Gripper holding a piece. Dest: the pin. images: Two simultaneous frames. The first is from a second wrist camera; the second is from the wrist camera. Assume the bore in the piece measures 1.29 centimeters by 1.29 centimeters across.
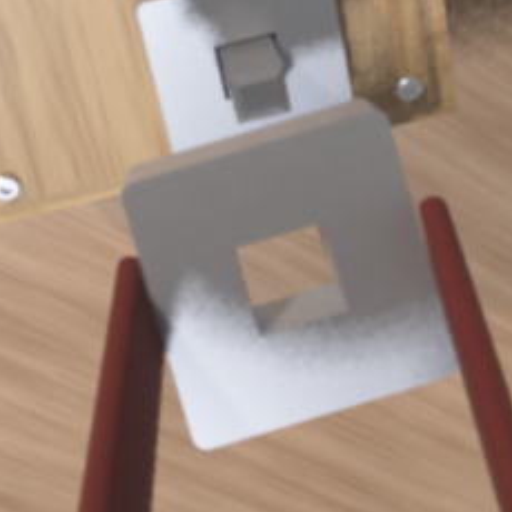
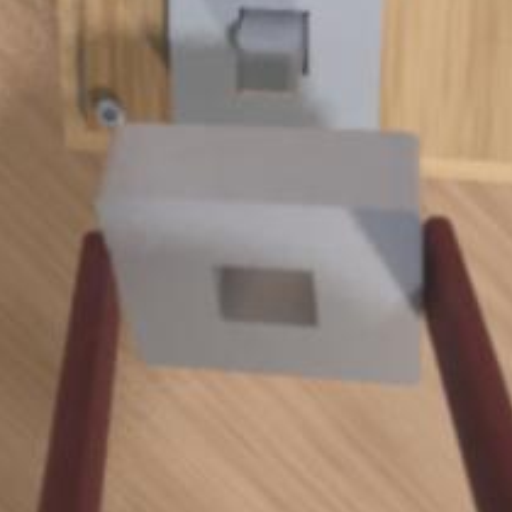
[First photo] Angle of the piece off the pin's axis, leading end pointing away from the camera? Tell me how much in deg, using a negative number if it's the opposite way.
22

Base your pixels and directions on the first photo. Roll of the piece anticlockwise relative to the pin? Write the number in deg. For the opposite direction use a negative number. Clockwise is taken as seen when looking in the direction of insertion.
3
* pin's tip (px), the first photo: (261, 98)
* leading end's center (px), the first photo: (281, 254)
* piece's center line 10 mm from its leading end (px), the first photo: (289, 275)
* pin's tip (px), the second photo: (266, 71)
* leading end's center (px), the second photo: (273, 219)
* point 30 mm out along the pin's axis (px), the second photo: (246, 157)
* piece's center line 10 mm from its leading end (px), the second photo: (267, 283)
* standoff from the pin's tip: 46 mm
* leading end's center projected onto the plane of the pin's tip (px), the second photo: (297, 76)
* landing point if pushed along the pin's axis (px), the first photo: (233, 103)
